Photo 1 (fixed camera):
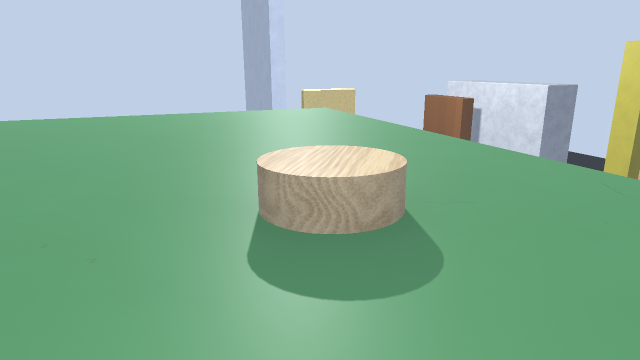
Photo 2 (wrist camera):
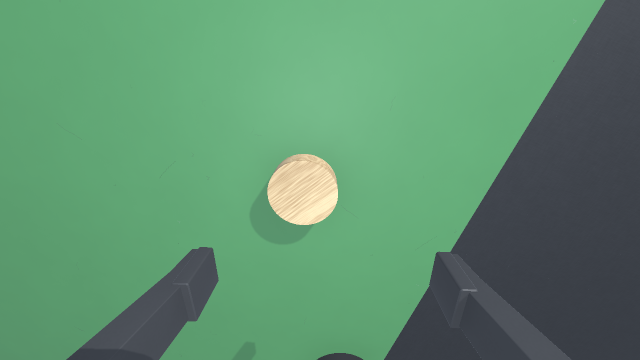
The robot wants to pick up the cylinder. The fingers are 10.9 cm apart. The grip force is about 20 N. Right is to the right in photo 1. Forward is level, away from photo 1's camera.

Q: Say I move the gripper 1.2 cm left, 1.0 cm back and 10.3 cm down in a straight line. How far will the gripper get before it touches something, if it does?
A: All the way
